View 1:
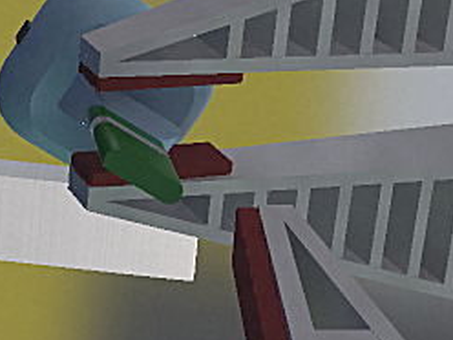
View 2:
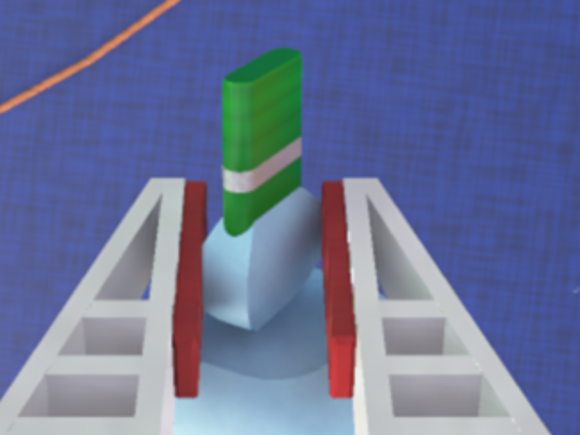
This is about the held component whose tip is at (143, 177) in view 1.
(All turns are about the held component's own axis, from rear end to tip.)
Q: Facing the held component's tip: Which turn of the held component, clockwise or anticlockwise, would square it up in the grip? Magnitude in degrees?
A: anticlockwise, 30 degrees
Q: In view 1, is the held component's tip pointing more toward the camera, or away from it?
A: toward
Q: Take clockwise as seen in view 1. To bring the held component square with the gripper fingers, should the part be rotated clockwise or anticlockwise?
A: anticlockwise
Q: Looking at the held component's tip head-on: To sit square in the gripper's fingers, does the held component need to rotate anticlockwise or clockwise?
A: anticlockwise
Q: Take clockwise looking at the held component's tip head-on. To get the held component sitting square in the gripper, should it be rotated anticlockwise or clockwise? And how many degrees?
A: anticlockwise, 30 degrees
